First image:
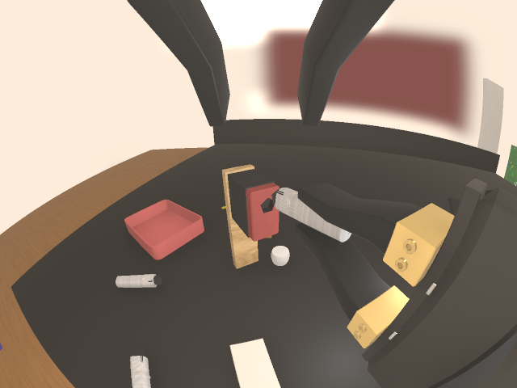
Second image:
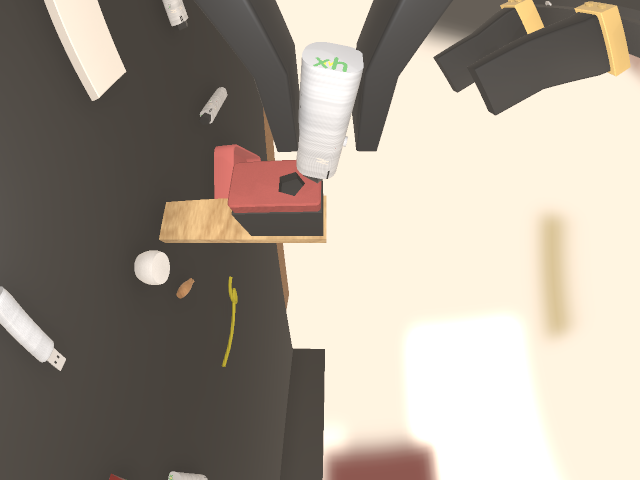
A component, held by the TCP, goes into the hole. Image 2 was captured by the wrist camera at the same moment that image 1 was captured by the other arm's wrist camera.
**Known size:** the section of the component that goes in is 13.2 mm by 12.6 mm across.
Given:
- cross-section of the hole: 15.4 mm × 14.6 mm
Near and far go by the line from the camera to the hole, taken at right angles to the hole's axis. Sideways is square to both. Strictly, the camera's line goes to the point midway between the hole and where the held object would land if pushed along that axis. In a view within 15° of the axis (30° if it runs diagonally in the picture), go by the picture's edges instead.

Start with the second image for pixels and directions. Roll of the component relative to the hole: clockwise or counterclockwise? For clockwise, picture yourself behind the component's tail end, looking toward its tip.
clockwise
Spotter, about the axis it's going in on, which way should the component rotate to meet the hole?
Counterclockwise
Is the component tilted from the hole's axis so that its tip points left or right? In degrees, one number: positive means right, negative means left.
-6
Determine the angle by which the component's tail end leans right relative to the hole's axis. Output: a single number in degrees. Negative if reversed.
6
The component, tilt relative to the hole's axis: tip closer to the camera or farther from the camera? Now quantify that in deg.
farther, 4°
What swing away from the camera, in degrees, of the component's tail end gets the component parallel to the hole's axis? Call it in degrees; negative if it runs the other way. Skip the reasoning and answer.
4
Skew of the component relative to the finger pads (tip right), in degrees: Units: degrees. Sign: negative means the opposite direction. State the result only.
-7
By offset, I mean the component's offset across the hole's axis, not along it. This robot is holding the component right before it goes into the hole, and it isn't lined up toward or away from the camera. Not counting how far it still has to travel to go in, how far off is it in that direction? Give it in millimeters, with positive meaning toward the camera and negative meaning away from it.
+3.6 mm
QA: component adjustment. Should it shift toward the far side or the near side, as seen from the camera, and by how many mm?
Far side, 3.6 mm
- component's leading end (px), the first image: (277, 196)
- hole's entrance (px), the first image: (267, 205)
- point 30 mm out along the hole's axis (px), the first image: (287, 221)
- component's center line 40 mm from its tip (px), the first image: (311, 212)
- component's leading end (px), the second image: (315, 171)
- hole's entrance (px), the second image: (290, 183)
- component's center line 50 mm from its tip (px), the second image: (326, 102)
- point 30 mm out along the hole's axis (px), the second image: (282, 152)
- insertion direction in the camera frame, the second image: [0.03, 0.28, 0.96]
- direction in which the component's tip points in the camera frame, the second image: [-0.08, 0.23, 0.97]
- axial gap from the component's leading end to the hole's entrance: 14.0 mm
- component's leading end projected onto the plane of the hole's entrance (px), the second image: (316, 184)
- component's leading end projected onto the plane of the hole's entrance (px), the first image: (268, 190)
